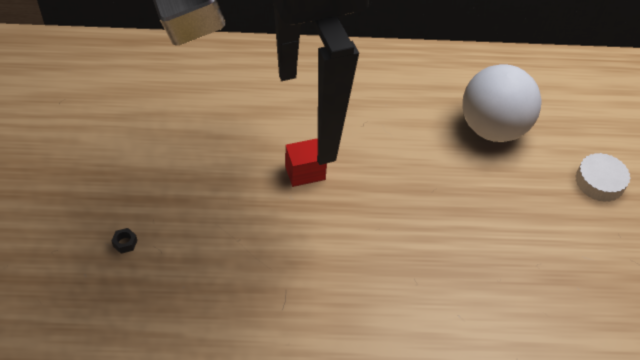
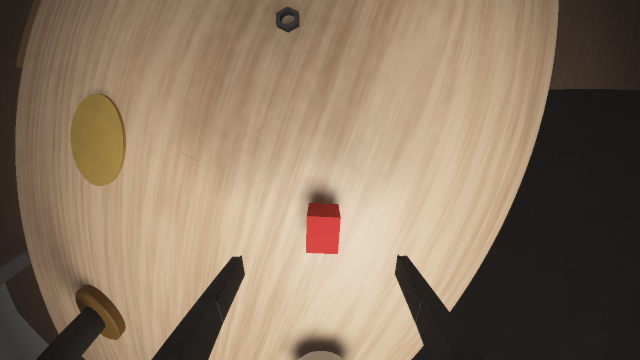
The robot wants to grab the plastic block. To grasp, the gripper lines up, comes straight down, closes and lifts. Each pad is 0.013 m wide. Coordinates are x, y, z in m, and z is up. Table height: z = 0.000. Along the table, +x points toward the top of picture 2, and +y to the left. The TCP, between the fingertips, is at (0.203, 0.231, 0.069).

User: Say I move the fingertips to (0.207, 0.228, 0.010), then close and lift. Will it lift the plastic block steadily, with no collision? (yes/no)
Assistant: yes

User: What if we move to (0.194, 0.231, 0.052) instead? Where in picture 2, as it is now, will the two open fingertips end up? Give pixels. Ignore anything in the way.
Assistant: (253, 262) and (386, 261)

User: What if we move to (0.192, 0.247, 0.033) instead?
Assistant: (237, 249) and (357, 250)

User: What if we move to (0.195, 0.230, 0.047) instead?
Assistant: (256, 257) and (387, 256)

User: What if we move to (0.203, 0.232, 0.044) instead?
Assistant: (252, 243) and (383, 243)

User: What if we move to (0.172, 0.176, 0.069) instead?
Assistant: (342, 310) and (466, 296)

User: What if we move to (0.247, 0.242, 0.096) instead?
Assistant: (188, 207) and (398, 207)
